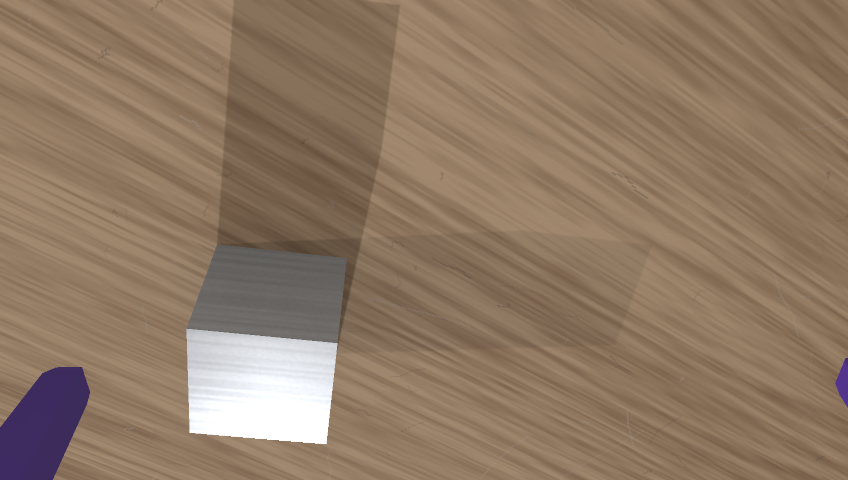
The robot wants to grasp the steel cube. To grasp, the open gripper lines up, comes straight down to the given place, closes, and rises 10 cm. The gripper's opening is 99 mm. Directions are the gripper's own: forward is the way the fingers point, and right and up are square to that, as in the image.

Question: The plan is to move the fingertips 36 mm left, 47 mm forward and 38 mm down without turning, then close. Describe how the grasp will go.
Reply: It's held firmly, and lifts cleanly.

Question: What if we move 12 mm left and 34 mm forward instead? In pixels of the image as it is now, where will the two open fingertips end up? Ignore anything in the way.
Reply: (81, 236) and (673, 231)
